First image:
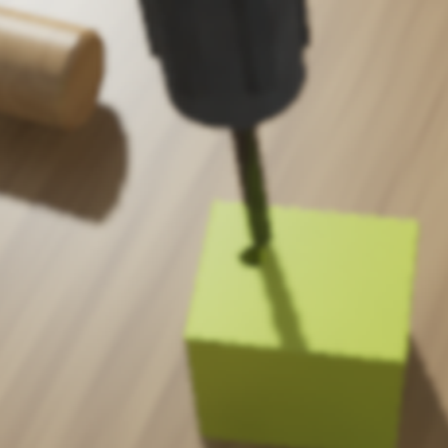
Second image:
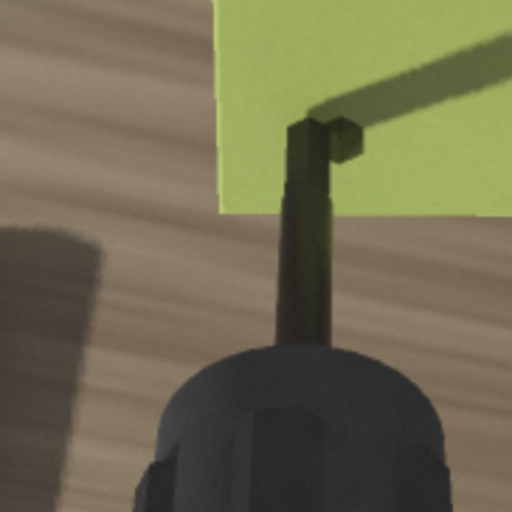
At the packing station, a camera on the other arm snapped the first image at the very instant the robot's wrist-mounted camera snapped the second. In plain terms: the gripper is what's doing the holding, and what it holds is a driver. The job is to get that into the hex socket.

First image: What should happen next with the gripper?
Swing the driver's back end 4 degrees right, pivoting on its tip. Move the driver 2 mm left and 3 mm to the near side. Then slide it straight in.
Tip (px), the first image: [261, 239]
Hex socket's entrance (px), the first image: [251, 256]
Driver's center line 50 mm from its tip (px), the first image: [225, 18]
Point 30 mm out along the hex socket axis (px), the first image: [243, 138]
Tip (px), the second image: [308, 135]
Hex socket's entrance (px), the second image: [339, 140]
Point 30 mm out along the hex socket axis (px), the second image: [346, 352]
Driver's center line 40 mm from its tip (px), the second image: [300, 466]
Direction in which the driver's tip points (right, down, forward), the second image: [0.03, -0.74, 0.68]
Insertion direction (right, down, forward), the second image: [0.01, -0.69, 0.73]
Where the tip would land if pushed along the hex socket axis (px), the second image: [308, 128]
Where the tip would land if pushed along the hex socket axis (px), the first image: [261, 243]
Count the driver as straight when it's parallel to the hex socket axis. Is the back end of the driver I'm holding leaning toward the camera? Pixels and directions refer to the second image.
No.
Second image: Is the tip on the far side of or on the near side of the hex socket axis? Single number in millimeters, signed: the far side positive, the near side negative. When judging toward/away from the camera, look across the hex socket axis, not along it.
-1
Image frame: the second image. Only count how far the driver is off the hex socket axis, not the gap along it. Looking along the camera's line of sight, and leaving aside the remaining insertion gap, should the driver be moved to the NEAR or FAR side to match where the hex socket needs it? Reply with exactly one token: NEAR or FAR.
FAR
